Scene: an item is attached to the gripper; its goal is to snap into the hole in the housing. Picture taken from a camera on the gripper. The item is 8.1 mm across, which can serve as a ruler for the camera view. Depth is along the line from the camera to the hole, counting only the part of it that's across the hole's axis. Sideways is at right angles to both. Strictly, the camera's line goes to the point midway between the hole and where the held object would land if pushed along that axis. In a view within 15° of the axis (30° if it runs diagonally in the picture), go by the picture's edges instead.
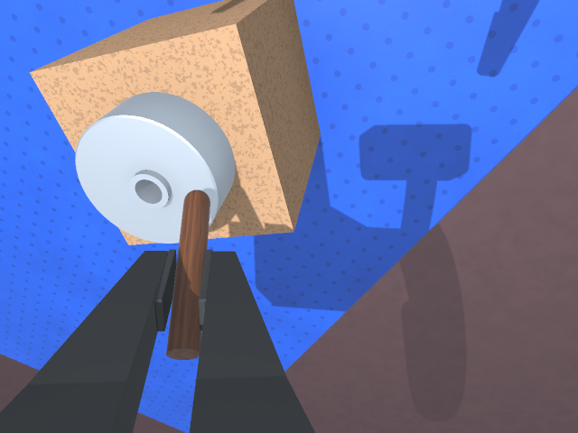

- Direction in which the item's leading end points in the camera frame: [-0.06, -0.80, 0.59]
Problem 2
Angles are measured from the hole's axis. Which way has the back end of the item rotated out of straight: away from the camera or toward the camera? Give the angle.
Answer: Away from the camera, 5.0°
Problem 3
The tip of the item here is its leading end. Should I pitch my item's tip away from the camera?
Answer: Yes.
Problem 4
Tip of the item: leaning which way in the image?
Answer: Left
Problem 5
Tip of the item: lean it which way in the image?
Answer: Right
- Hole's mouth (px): (148, 191)
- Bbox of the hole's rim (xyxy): [135, 179, 162, 203]
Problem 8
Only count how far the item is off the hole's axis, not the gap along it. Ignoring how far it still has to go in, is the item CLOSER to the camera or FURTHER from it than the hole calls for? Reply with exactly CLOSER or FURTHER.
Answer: CLOSER
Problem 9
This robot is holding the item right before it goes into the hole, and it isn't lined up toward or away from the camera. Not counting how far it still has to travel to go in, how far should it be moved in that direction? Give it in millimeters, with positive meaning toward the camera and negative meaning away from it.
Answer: -15 mm
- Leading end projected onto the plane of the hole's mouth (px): (201, 187)
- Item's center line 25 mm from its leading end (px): (191, 260)
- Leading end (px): (198, 193)
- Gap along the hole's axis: 3 mm
